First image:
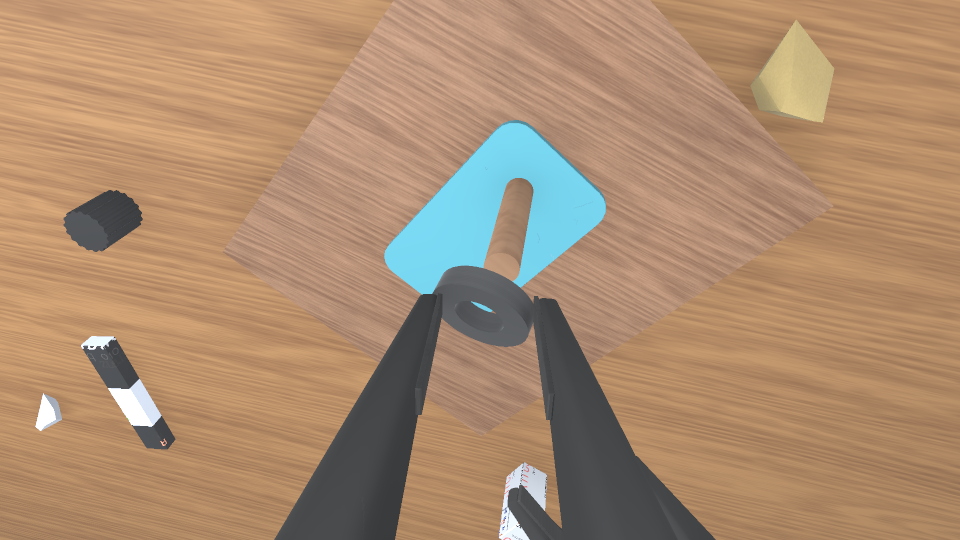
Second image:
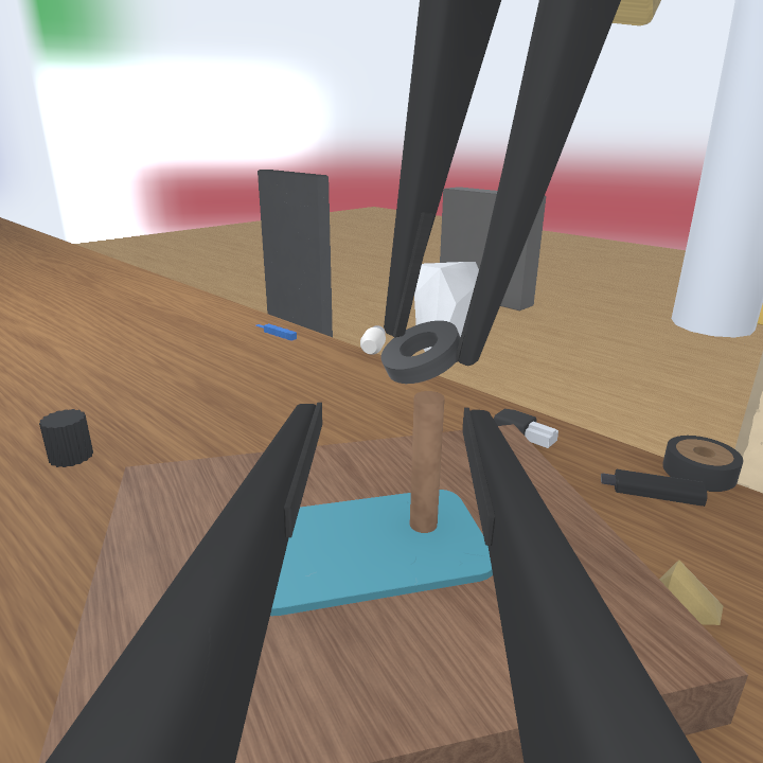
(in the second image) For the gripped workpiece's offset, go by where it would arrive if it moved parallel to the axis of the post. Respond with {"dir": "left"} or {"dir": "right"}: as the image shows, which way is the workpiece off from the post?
{"dir": "left"}

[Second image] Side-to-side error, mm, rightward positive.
-2.0 mm

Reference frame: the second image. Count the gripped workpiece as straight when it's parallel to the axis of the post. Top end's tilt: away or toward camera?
toward

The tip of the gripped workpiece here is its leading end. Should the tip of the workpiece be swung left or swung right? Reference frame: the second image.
It should be swung left.

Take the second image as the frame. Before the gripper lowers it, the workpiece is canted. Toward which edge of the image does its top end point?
Left

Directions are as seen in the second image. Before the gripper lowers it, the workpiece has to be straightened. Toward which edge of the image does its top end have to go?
Right
